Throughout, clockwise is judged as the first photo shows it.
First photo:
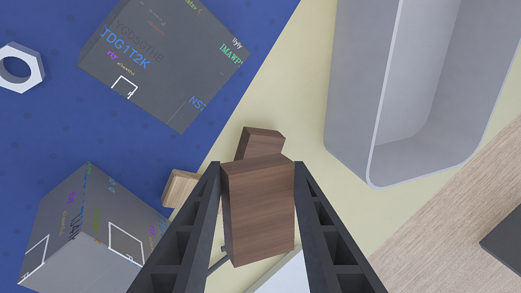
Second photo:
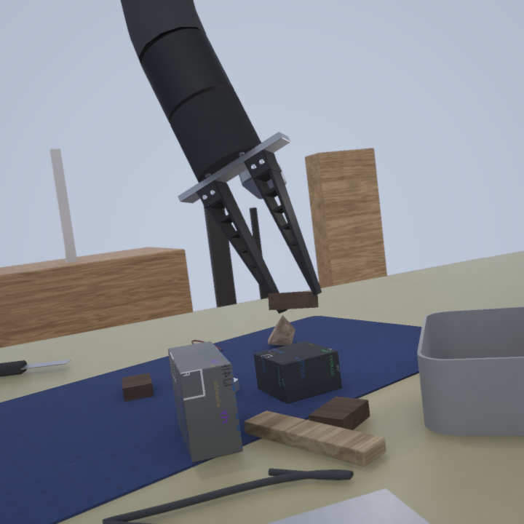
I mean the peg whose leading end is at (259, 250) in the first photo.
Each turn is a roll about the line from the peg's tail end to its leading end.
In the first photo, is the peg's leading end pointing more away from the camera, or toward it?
Away

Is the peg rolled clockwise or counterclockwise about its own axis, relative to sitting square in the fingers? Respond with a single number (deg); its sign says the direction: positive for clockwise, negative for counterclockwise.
-23
